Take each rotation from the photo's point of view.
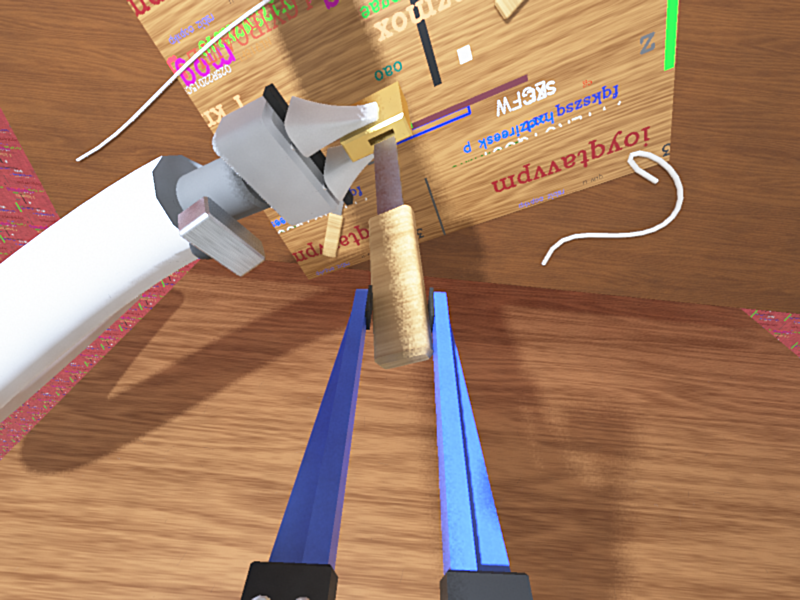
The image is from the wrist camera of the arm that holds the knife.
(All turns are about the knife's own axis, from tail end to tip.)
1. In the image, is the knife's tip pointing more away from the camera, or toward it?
Away
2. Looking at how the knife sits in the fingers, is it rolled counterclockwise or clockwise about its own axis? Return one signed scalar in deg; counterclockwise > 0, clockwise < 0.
25
